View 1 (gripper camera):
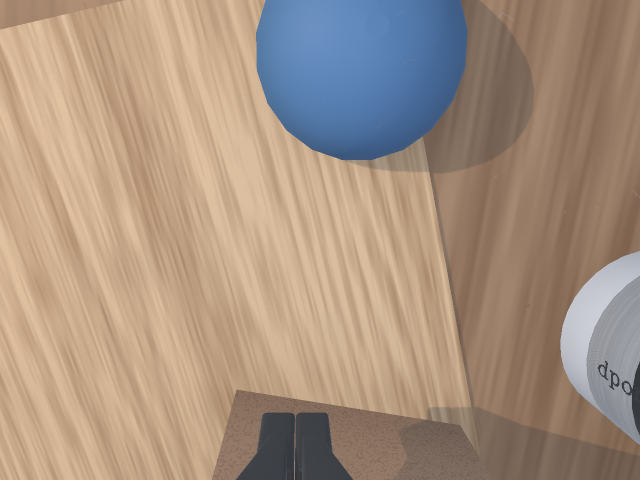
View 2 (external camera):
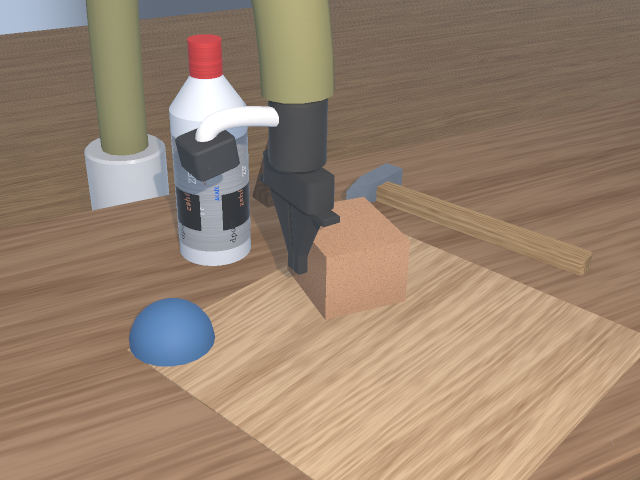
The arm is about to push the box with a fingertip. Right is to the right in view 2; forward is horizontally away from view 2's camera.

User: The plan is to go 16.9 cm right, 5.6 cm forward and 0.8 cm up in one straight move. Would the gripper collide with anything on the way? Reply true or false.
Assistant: true
